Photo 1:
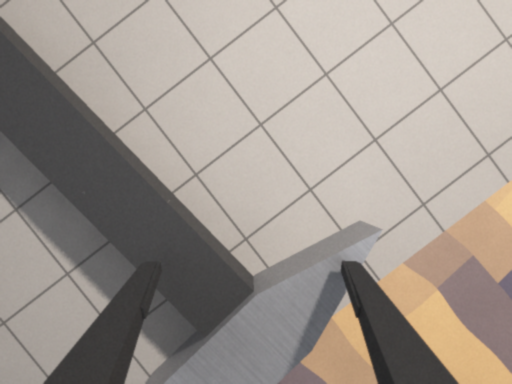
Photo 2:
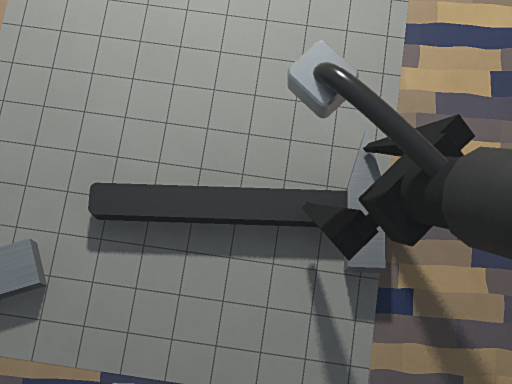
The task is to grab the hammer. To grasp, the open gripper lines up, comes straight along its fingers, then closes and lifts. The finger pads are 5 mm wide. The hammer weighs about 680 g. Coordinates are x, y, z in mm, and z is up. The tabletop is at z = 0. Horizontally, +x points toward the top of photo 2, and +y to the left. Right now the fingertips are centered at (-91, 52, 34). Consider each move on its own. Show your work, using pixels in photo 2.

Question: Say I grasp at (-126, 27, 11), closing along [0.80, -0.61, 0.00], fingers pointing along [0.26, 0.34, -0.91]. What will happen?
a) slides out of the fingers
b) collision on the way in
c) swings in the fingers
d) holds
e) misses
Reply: Open fingertips: (343, 256) and (388, 195)
Their height above the table: 11 mm
Way in: a finger hits the hammer at (356, 261).
Answer: b

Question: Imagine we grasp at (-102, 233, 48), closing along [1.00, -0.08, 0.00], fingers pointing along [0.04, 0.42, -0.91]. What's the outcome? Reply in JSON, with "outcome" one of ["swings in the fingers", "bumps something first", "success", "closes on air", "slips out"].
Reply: Open fingertips: (102, 226) and (113, 147)
Their height above the table: 48 mm
Way in: clear.
Between the pads: nothing. They close 28 mm short of it.
Answer: {"outcome": "closes on air"}
